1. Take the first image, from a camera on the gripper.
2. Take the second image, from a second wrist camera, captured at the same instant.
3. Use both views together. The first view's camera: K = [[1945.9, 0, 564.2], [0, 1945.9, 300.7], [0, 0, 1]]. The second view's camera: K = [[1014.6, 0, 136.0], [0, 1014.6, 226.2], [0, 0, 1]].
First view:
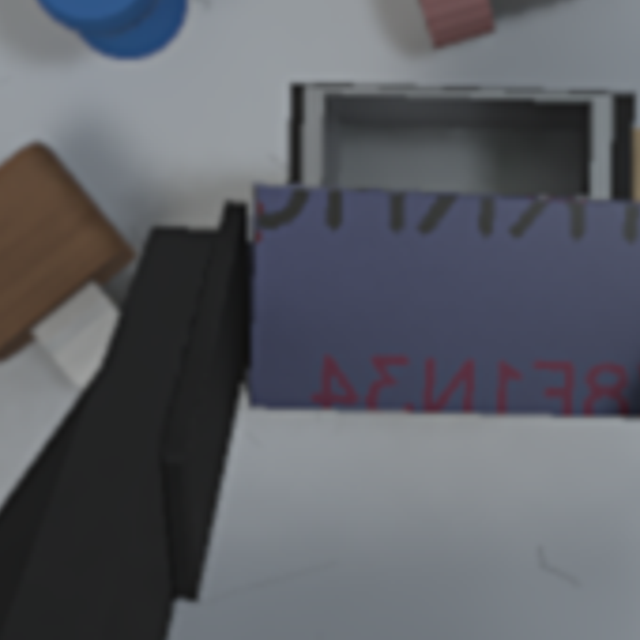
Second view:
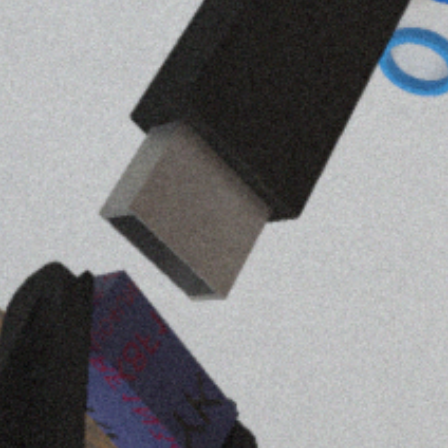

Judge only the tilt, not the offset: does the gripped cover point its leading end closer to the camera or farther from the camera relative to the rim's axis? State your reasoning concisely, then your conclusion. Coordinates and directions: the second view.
If it were straight, the gripped cover would be seen about 70° from end-on
It's seen about 59° from end-on
Its tail end leans 70 - 59 = 11° closer to the camera, so its leading end points farther from the camera
Answer: farther
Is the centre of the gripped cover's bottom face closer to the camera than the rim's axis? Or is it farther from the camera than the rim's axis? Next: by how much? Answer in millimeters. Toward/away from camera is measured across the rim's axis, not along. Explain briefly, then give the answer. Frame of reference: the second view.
Leading end at (152,346), rim at (162,256)
Gap along the axis ≈ 19.2 mm
Pushed straight on, it lands at (207,247)
Its miss has a component of 30.3 px closer to the camera
Scale that way ≈ 2.6 px/mm
Offset = 30.3 / 2.6 = 11.7 mm
Answer: 11.7 mm closer
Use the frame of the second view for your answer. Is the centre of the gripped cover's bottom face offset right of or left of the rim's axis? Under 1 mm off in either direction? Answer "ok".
right
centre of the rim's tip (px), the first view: (457,145)
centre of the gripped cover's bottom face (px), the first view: (461,292)
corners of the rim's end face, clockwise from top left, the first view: (305,85), (611,94), (609,205), (301,196)
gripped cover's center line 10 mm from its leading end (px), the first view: (482,304)
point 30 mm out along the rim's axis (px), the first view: (449,88)
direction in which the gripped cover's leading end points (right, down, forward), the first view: [-0.19, -0.08, 0.98]
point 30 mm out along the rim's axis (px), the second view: (76,406)
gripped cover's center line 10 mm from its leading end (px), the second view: (119,395)
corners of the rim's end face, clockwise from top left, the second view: (97,213), (128,207), (225,299), (192,301)
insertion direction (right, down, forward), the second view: [0.46, -0.78, 0.43]
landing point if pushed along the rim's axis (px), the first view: (465,304)
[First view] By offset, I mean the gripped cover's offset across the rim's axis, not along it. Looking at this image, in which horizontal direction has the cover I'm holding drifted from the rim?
To the right.
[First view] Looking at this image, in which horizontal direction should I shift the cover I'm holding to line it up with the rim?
To the left.
